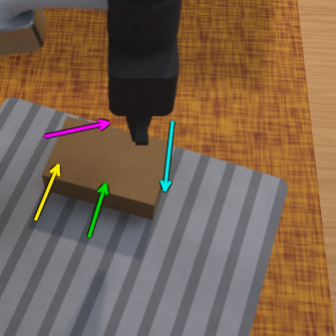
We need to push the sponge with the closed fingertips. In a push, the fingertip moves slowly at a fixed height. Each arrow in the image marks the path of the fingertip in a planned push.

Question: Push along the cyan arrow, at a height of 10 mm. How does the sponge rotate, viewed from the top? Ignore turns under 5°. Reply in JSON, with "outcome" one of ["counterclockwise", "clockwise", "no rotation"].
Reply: {"outcome": "clockwise"}
